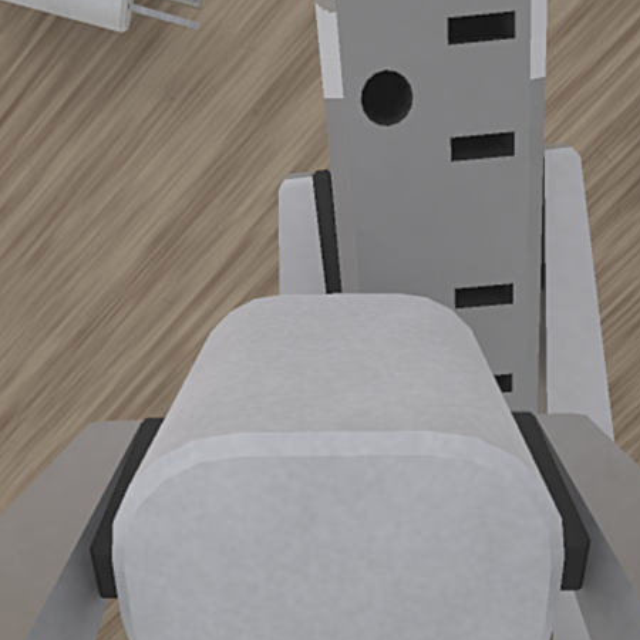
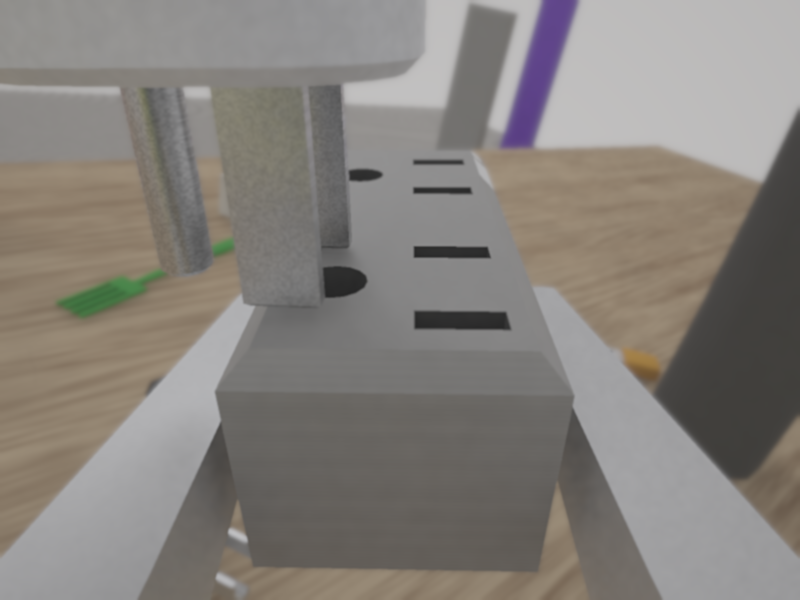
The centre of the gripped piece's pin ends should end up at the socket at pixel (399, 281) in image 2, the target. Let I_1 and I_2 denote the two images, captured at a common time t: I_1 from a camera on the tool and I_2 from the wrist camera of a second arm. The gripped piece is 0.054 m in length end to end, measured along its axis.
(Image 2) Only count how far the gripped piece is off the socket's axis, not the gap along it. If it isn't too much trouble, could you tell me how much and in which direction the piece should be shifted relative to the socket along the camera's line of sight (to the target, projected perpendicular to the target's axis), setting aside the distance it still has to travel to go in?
3.4 mm toward the camera
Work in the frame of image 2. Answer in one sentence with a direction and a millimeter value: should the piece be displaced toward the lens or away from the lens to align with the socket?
It should be displaced 3.4 mm toward the lens.
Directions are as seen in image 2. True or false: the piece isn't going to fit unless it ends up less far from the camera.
True
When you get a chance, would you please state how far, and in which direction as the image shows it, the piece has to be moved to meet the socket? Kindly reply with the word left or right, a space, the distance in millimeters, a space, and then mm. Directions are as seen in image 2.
right 13.3 mm
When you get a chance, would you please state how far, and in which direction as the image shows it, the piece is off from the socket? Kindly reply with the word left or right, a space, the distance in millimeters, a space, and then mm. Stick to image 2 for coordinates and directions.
left 13.3 mm
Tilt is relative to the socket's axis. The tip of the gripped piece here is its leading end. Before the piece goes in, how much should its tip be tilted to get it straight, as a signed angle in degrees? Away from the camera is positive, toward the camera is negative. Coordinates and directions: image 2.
+3°
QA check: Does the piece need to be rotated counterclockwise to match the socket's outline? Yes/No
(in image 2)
Yes
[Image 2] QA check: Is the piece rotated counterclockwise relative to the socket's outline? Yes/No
No
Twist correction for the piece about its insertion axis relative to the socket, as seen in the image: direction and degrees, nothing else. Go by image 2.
counterclockwise 4°
